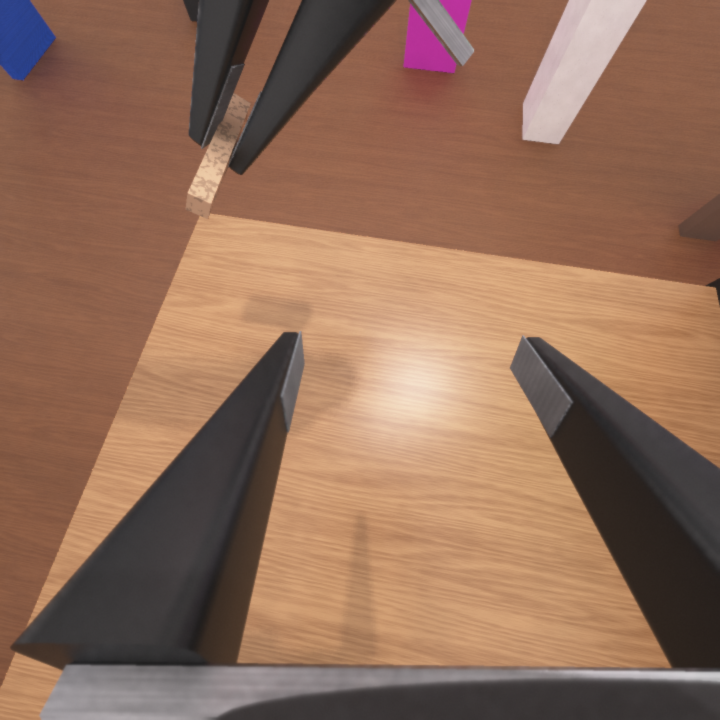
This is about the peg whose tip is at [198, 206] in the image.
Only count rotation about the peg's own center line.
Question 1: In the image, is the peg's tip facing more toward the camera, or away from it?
Toward
